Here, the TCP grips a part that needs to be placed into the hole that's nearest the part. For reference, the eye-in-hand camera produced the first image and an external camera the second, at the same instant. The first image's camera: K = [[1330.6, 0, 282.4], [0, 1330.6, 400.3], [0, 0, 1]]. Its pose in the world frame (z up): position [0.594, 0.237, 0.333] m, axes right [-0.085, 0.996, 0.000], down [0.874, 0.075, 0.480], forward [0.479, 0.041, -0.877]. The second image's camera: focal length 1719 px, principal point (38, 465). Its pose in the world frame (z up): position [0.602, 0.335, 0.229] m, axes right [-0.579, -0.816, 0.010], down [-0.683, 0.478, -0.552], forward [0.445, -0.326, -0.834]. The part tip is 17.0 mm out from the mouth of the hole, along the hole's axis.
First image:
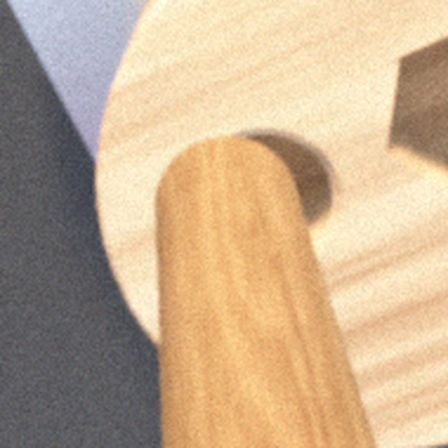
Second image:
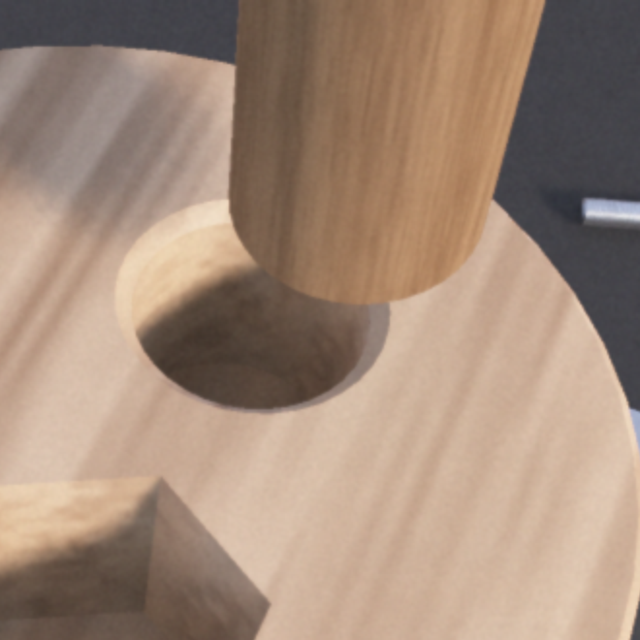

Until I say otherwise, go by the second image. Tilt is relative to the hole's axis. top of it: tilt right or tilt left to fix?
right
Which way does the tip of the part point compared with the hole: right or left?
Right
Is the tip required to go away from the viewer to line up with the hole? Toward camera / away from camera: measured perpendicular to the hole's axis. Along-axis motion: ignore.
No
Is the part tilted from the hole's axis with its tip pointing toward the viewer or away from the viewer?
Away
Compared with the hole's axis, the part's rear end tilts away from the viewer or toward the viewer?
Toward
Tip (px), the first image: (226, 205)
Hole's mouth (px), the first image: (265, 202)
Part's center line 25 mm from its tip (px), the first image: (234, 254)
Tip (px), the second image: (356, 199)
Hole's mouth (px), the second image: (252, 301)
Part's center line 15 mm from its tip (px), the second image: (371, 104)
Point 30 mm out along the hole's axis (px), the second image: (286, 113)
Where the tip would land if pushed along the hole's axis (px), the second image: (332, 299)
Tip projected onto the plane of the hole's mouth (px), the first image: (229, 175)
